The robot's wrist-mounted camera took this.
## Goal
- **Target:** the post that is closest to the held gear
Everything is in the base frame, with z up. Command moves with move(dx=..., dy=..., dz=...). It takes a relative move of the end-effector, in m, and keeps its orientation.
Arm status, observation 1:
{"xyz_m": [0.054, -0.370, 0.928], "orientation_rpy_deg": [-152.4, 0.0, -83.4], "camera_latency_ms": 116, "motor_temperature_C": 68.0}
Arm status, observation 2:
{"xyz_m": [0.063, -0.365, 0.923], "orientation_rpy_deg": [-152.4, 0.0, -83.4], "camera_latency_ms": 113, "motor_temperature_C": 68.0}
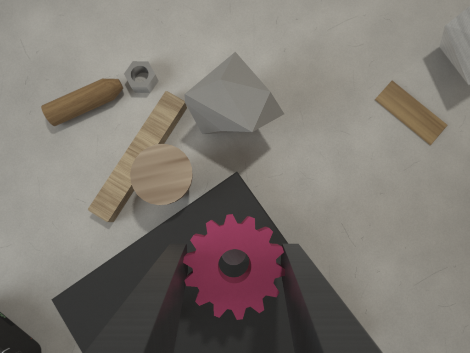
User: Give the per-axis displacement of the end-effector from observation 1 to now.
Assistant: [0.009, 0.005, -0.005]
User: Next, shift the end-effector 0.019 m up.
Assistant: move(dx=0.000, dy=0.000, dz=0.019)
